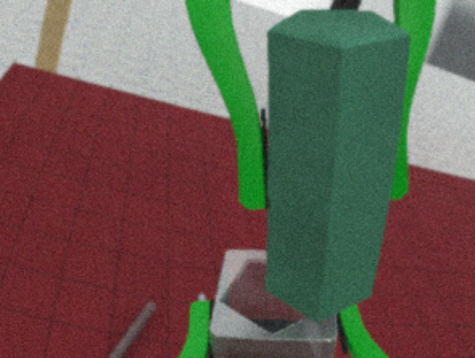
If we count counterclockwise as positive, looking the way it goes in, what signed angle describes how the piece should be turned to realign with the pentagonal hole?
3°

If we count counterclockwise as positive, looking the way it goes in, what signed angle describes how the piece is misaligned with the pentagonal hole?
-3°

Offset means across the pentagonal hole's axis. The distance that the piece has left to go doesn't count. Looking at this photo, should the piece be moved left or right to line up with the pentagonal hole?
It should be moved left.
